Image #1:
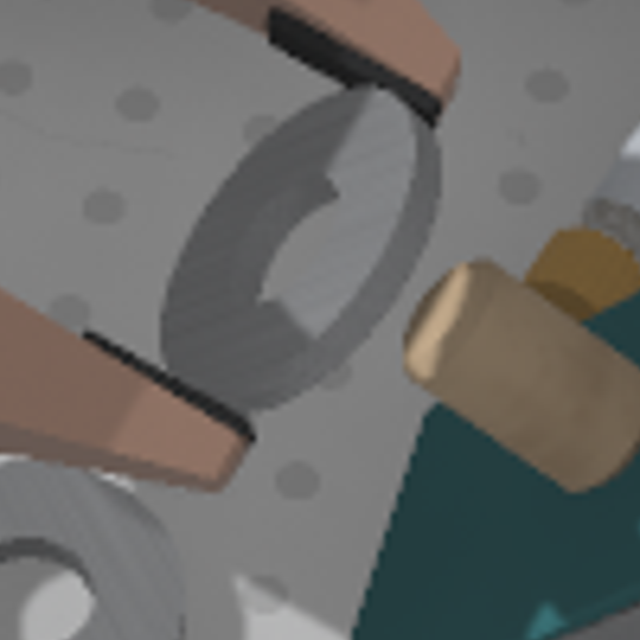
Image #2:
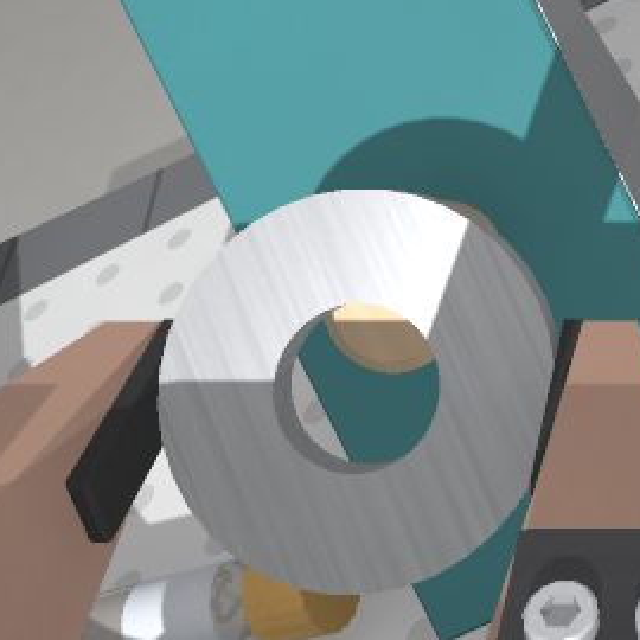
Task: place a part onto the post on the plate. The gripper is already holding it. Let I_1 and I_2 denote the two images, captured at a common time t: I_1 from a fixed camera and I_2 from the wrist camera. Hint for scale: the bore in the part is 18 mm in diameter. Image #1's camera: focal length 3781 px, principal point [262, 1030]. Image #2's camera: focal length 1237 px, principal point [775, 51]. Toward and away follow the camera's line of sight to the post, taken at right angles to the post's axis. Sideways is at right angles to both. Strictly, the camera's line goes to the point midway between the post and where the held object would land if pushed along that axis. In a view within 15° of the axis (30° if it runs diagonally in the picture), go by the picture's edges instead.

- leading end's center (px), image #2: [371, 381]
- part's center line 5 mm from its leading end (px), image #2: [356, 388]
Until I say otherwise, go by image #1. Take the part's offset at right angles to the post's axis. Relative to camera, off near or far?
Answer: Far
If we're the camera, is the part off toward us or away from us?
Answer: away from us
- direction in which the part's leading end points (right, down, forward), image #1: [0.70, 0.42, 0.58]
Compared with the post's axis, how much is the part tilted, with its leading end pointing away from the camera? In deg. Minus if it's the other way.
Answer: 10
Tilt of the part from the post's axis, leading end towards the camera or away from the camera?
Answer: away
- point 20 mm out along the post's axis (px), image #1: [310, 219]
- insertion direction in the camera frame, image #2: [0.00, -0.06, 1.00]
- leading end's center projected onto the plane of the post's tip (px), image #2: [412, 340]
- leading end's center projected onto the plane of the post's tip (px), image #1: [411, 332]
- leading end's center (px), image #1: [313, 262]
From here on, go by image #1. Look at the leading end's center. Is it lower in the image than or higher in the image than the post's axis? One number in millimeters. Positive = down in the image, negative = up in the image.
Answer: 3.9
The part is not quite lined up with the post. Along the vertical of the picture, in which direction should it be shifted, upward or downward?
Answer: Upward
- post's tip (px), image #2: [386, 309]
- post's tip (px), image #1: [437, 310]
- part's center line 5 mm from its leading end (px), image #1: [284, 240]
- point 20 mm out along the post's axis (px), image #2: [328, 358]
